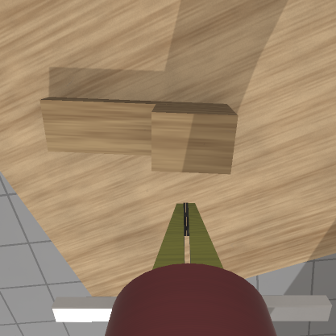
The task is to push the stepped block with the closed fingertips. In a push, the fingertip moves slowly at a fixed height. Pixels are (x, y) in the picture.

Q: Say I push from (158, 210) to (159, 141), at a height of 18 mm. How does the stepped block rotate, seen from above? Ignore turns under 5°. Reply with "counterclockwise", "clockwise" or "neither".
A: neither
